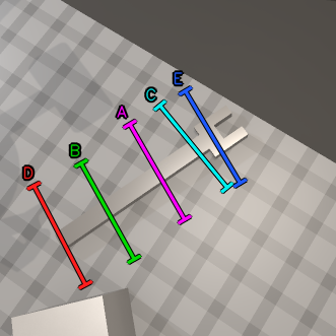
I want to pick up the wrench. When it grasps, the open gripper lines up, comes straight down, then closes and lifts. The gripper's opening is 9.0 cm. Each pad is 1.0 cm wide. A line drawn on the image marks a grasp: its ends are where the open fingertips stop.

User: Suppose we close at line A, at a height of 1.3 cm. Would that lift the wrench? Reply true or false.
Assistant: false
